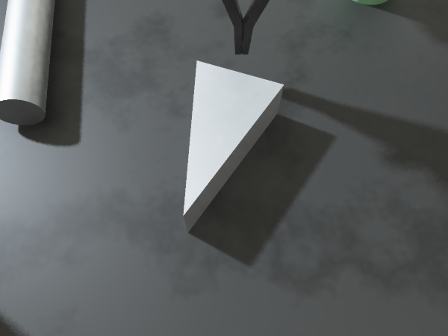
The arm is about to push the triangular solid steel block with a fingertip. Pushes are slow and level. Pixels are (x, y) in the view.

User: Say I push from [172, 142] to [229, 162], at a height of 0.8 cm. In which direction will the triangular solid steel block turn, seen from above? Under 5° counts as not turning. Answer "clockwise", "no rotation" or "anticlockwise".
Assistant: anticlockwise
